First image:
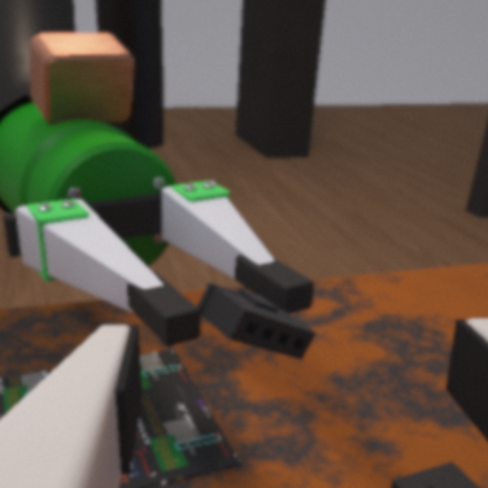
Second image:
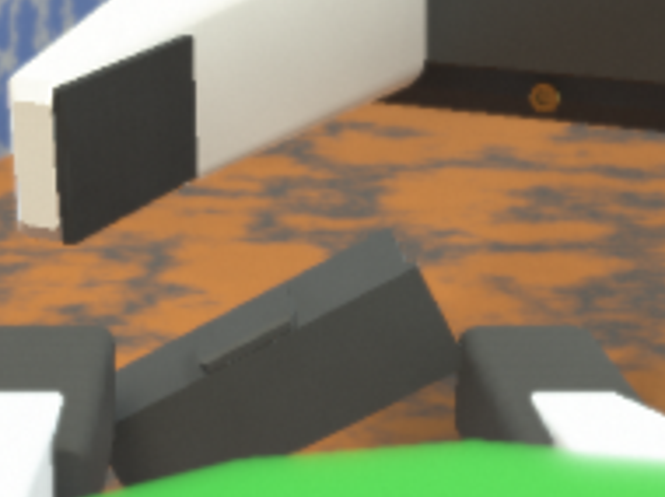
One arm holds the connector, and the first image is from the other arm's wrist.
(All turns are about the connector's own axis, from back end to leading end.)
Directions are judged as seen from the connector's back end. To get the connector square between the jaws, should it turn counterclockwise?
No
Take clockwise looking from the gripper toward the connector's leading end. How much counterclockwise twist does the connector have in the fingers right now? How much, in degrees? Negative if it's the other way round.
28.6
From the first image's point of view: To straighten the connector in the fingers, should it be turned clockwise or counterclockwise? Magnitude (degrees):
28.6 degrees counterclockwise
